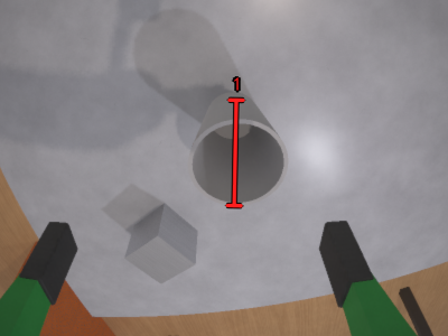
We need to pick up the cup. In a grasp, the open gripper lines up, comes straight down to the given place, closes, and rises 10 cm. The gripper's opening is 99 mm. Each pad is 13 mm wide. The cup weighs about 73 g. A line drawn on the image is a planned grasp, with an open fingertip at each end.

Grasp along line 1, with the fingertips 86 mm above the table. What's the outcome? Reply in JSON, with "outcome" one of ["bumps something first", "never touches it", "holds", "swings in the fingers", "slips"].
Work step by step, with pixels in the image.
Open fingertips: [234, 205] and [236, 100]
Way in: clear.
The fingers overlap it by 15 mm from their tips.
Width at the pads: 77 mm
Once gripped, the pads press on it head-on.
Weight: about 73 g
Center of mass: [235, 136], 4 mm horizontally from the middle of where it's gripped
The pads can hold that.
Answer: {"outcome": "holds"}
